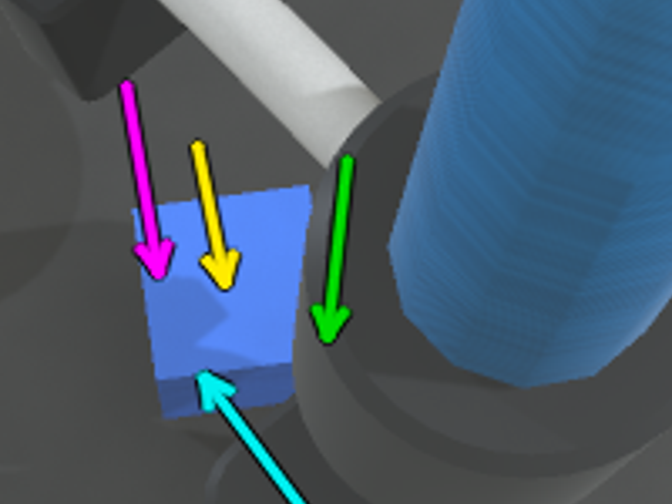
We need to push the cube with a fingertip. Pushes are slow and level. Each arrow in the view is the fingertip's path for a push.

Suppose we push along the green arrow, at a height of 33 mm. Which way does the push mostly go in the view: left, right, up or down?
down

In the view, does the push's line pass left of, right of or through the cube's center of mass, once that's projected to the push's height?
Right of it

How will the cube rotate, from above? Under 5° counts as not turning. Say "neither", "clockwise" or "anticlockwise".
clockwise
